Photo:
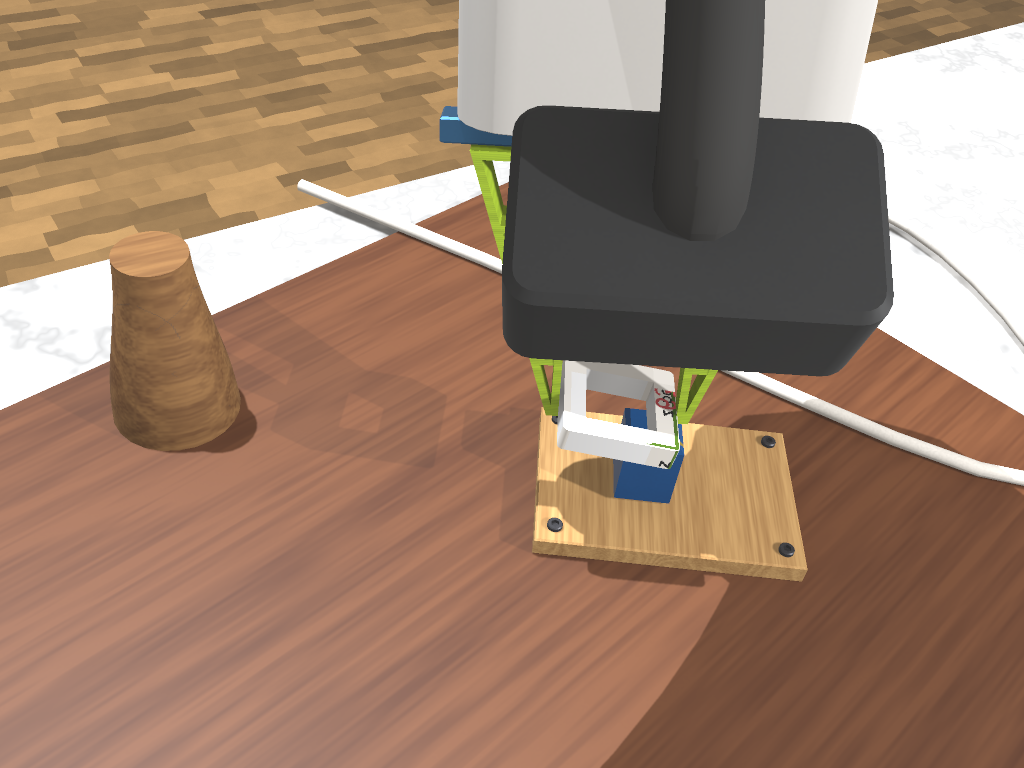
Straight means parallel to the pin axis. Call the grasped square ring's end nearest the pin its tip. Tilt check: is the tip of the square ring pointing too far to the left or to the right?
left
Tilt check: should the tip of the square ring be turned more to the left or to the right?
right
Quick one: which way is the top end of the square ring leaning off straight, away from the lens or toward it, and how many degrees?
Away from the lens, 2°
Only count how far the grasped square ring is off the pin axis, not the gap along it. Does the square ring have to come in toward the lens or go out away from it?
out
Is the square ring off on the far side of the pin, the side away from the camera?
No
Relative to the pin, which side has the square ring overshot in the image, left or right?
Left
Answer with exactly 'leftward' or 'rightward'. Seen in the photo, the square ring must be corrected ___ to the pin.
rightward
